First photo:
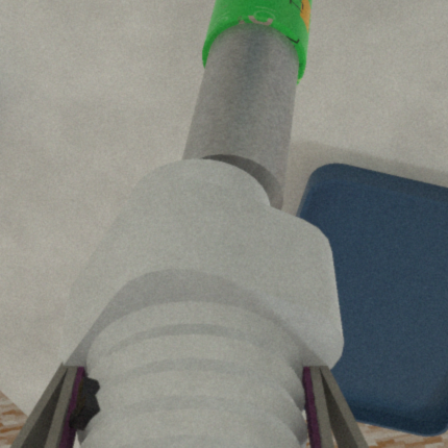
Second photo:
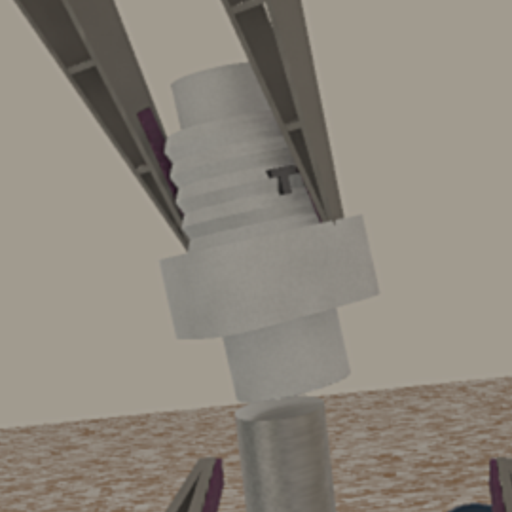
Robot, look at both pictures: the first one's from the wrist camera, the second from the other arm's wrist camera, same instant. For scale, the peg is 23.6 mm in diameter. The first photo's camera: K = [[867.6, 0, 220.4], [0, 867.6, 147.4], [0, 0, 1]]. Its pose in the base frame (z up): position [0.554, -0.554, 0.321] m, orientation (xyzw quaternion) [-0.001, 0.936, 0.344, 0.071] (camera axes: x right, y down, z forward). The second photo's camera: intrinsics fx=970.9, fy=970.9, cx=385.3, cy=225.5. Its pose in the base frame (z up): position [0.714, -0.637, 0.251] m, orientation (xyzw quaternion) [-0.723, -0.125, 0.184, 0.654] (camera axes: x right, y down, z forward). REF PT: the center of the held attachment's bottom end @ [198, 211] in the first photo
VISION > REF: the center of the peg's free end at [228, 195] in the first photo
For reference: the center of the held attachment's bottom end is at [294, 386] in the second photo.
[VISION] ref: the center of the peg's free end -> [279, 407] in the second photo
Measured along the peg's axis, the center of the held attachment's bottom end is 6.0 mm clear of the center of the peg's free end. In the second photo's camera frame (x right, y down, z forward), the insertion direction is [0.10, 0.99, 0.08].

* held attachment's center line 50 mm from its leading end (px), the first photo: [193, 422]
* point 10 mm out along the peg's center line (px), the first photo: [222, 228]
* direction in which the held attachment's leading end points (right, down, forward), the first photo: [0.00, -0.65, 0.76]
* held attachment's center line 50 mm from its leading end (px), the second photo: [251, 198]
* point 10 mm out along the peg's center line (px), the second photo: [275, 370]
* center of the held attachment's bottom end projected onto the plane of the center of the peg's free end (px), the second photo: [296, 408]
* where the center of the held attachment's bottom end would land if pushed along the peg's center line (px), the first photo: [203, 192]

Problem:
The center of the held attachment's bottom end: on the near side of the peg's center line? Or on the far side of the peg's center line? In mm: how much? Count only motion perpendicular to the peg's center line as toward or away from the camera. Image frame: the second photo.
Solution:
near side, 3.5 mm

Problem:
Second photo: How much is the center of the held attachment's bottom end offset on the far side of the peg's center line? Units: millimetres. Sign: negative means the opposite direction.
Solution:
-3.5

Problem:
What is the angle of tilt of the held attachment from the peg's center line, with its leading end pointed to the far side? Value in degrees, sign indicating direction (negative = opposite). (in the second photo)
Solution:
-5

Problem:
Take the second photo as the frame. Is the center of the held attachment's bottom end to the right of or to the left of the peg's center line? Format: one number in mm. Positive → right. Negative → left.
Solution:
4.4
